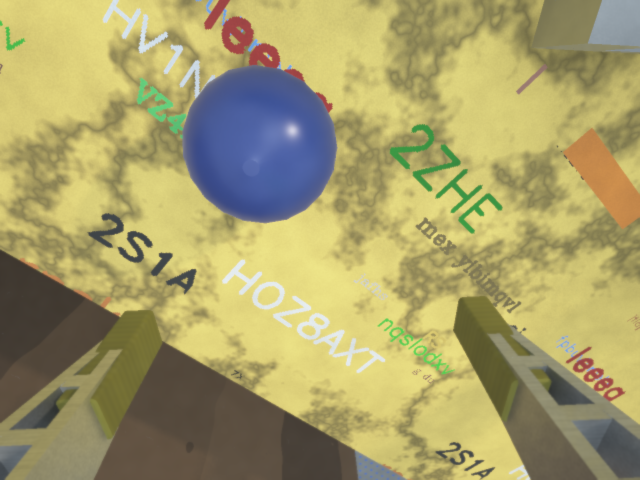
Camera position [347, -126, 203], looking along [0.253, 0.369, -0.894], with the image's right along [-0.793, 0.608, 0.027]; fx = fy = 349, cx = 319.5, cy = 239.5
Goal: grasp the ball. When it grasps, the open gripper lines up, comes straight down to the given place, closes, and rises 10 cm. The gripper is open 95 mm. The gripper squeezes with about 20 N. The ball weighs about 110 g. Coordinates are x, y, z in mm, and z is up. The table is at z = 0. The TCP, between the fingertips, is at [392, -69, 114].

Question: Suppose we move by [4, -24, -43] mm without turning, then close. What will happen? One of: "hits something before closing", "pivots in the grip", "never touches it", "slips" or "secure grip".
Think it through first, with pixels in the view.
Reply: Open fingertips: [145, 224] and [378, 215]
Their height above the table: 71 mm
Way in: clear.
Between the pads: nothing. They close 5 mm short of it.
Answer: never touches it

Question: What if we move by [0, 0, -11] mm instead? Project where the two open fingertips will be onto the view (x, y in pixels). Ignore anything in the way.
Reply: [171, 305] and [443, 294]

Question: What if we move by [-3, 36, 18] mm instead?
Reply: [232, 431] and [537, 418]

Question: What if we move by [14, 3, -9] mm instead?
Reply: [147, 335] and [414, 324]

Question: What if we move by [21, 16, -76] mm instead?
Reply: [209, 270] and [383, 263]
